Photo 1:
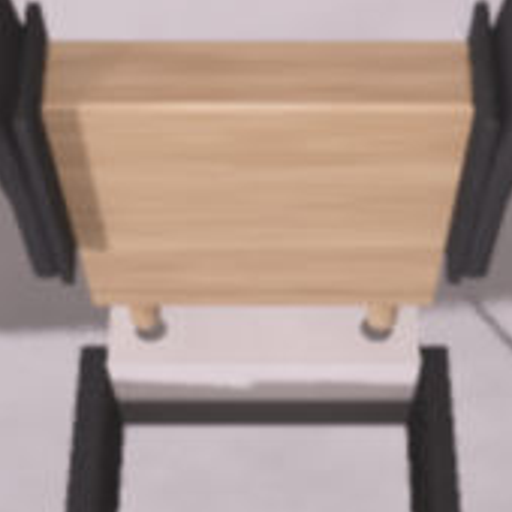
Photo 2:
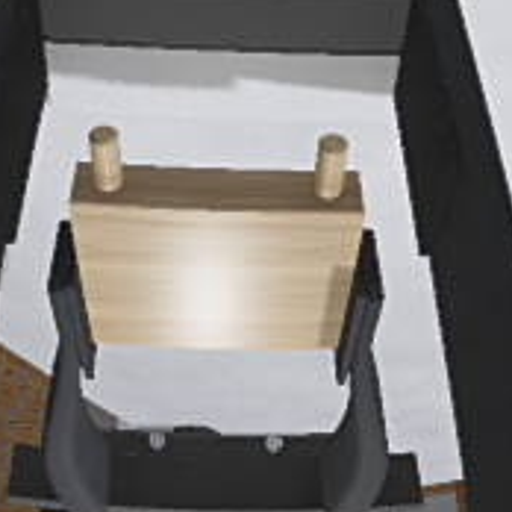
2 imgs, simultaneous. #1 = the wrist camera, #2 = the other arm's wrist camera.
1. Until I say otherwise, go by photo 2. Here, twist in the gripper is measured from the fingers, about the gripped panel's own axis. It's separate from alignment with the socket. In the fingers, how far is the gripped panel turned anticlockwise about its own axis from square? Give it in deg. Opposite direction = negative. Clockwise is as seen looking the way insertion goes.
0.0
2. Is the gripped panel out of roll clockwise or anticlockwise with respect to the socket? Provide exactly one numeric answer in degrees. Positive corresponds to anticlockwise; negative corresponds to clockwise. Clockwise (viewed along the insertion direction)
0.0
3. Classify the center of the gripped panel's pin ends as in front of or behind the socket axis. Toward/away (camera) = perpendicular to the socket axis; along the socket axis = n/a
in front
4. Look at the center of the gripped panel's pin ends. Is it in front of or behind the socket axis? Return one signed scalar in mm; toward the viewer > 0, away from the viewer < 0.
2.6
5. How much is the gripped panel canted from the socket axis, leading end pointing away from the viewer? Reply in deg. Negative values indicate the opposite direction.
0.0
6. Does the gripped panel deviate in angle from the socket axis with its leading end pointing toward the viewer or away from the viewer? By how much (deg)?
0.0 deg
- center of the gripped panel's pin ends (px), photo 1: [264, 317]
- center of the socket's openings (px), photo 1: [263, 327]
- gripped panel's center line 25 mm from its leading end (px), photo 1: [261, 226]
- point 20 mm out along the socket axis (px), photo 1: [262, 261]
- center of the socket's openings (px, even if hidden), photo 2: [220, 88]
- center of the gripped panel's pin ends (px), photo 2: [218, 138]
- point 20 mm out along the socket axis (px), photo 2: [218, 177]
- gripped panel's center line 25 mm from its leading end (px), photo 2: [216, 237]
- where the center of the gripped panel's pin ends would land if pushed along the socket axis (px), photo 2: [219, 100]
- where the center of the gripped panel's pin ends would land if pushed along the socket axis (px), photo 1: [264, 342]
